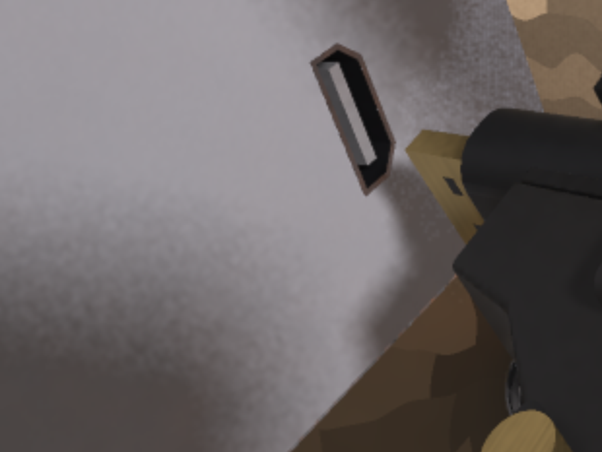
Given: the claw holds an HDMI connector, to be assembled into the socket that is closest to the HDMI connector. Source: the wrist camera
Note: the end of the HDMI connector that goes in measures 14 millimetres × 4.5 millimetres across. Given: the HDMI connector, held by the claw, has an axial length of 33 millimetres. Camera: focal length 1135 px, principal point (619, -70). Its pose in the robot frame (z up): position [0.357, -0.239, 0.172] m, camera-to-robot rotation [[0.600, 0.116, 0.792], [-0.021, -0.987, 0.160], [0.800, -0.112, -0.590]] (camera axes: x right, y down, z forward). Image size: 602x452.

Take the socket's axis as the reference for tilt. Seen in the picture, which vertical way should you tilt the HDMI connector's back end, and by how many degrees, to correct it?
Up, 3°

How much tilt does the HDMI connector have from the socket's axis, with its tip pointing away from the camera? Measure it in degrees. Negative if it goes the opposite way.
+5

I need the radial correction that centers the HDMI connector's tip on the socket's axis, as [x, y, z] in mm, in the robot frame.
[-2.0, 6.2, 0.5]

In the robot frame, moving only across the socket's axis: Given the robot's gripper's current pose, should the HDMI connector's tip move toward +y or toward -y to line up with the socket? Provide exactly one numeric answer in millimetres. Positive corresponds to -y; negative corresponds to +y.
-6.2

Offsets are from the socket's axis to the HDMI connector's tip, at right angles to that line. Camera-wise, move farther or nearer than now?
Nearer

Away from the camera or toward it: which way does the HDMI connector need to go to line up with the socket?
toward

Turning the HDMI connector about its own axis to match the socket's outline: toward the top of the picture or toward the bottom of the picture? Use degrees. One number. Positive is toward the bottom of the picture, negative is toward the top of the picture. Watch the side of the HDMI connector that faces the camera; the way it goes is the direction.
-11

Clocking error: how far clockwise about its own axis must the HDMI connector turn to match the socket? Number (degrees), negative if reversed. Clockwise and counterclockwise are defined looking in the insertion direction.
+11

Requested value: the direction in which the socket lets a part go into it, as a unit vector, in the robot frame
[-0.04, 0.06, -1.00]
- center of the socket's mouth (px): (358, 114)
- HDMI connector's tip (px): (451, 185)
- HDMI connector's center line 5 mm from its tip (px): (488, 193)
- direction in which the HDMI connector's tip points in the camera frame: [-0.77, 0.01, 0.64]
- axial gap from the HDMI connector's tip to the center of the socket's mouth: 11.2 mm
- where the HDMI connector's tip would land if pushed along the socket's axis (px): (370, 176)
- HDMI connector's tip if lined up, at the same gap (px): (440, 120)
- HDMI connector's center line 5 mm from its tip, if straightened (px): (491, 190)
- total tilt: 6°
